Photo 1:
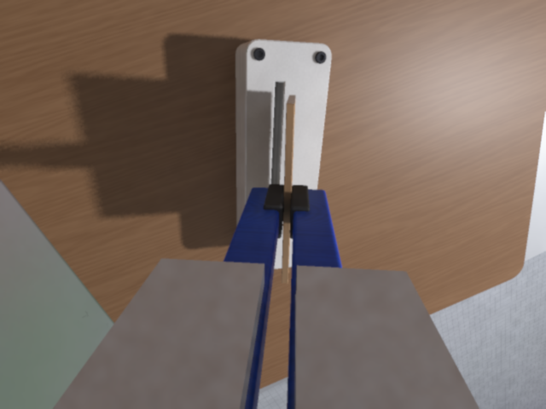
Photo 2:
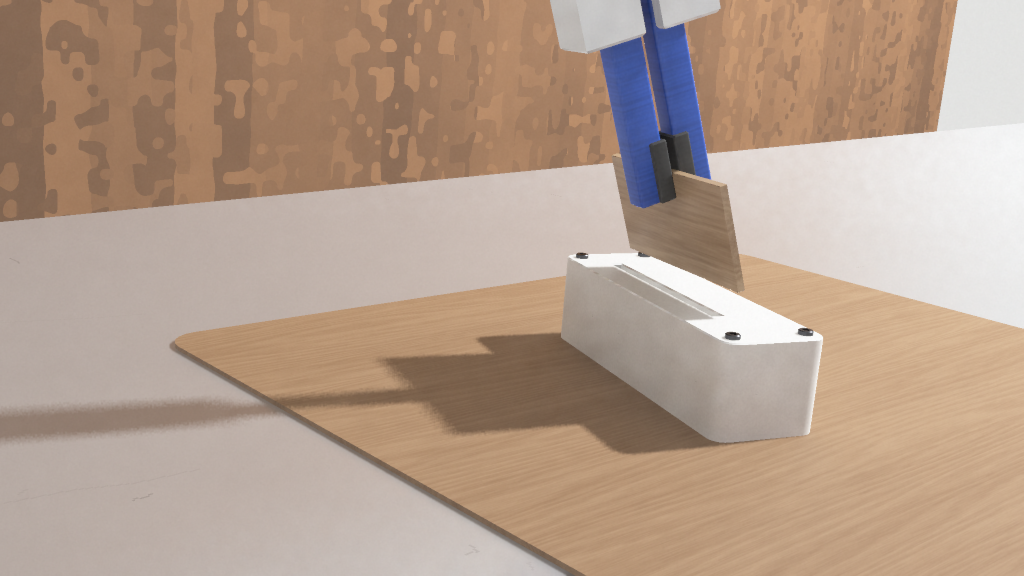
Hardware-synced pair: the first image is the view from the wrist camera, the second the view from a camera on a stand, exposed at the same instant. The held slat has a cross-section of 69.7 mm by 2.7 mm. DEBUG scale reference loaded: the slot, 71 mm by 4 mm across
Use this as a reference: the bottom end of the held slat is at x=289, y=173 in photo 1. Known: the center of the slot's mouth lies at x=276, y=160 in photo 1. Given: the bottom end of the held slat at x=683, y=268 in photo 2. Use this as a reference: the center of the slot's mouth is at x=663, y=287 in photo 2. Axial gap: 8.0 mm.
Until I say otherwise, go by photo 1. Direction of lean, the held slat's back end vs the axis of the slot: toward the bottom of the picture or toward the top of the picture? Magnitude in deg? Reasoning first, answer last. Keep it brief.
Leading end at x=289, y=173
30 mm back along its center line: x=287, y=198
If it were straight, that would be at x=312, y=198
The difference has a component of 1.8 px toward the top of the picture
At about 2.4 px/mm, that's 1.8 / 2.4 = 0.8 mm
Its back end leans asin(0.8 / 30) = 2° that way, so its leading end points toward the bottom of the picture
So: 2° up
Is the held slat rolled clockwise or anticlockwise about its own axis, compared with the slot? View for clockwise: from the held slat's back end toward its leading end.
Anticlockwise
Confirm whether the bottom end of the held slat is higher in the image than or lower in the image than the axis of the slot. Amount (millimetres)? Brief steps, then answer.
Leading end at x=289, y=173, slot at x=276, y=160
Gap along the axis ≈ 8.0 mm
Pushed straight in, it lands at x=285, y=168
Its miss has a component of 8.0 px toward the bottom of the picture
Scale that way ≈ 1.97 px/mm
Offset = 8.0 / 1.97 = 4.1 mm
So: 4.1 mm lower
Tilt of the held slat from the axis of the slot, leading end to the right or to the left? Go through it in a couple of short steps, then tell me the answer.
Leading end at x=289, y=173
30 mm back along its center line: x=287, y=198
If it were straight, that would be at x=312, y=198
The difference has a component of 23.5 px to the left
At about 2.51 px/mm, that's 23.5 / 2.51 = 9.4 mm
Its back end leans asin(9.4 / 30) = 18° that way, so its leading end points to the right
So: Right
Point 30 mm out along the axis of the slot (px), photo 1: x=294, y=182
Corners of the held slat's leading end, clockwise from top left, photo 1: x=289, y=95, x=295, y=95, x=290, y=237, x=285, y=237
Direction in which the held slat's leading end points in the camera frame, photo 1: [0.08, -0.40, 0.91]
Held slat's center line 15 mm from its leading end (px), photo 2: x=676, y=228
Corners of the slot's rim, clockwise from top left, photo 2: x=612, y=263, x=621, y=263, x=723, y=315, x=712, y=316
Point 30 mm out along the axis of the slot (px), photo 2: x=672, y=203
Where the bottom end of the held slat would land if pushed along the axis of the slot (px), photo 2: x=681, y=290
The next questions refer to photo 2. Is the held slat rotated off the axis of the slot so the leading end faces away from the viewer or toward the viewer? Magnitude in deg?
9° away
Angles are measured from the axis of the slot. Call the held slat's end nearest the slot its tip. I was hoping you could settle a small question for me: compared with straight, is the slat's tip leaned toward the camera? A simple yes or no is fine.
No
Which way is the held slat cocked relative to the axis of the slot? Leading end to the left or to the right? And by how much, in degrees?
16° right
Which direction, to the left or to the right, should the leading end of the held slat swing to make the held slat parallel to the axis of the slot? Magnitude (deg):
16° left
